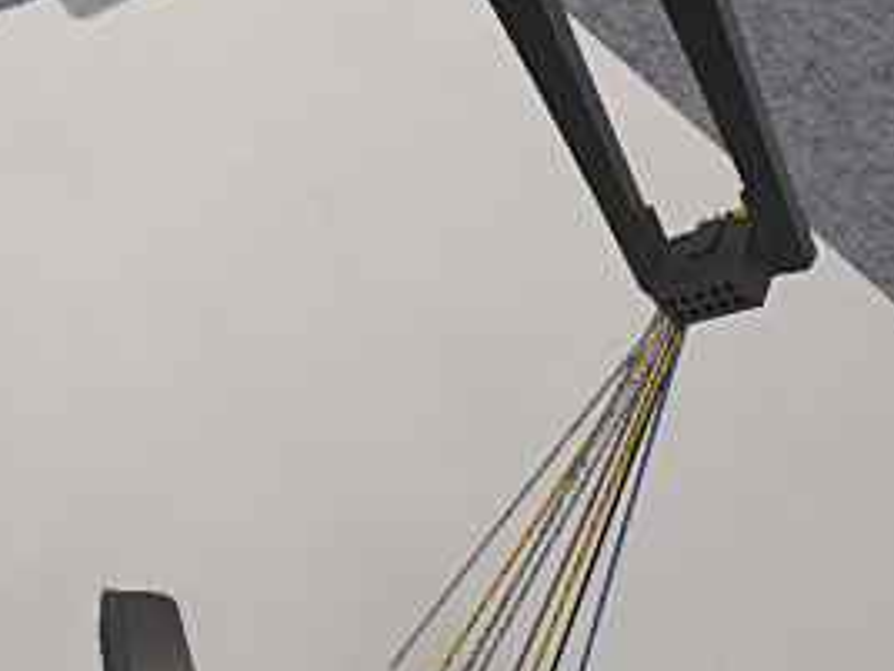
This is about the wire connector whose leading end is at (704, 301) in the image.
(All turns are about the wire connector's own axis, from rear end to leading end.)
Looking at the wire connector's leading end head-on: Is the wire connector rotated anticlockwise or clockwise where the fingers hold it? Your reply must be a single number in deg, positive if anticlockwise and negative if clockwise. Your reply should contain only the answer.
+8
